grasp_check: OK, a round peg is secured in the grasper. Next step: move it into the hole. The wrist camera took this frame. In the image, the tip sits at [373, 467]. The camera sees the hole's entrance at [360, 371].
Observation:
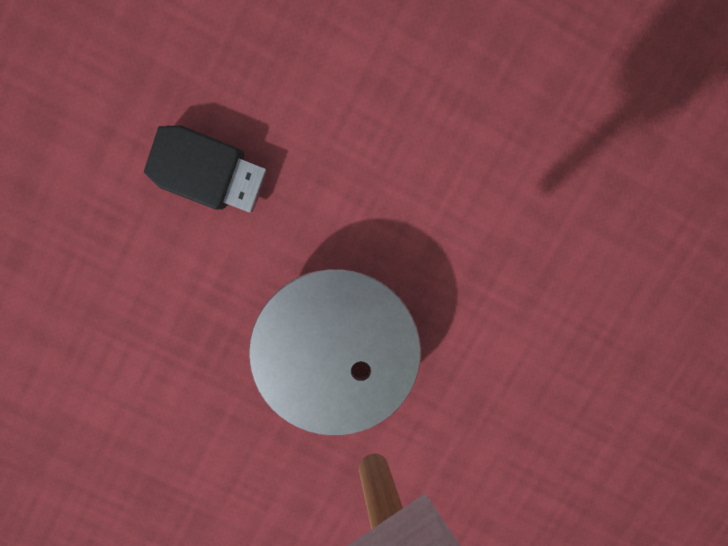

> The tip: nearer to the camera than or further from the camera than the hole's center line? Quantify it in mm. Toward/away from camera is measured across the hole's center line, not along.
1.9 mm further
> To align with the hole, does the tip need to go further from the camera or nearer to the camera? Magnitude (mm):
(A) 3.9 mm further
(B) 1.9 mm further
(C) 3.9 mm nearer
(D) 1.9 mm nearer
D
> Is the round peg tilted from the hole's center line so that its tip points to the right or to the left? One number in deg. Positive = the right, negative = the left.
-5
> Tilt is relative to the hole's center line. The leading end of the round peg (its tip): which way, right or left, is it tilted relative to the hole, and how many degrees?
Left, 5°
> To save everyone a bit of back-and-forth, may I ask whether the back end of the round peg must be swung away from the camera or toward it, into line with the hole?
Away
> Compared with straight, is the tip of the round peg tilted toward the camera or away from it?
The tip is tilted 2° away from the camera.
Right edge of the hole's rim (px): [371, 370]
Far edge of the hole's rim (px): [361, 381]
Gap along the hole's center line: 50.3 mm
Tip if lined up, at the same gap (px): [367, 459]
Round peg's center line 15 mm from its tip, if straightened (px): [378, 516]
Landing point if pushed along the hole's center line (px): [364, 377]
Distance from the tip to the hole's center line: 2.2 mm
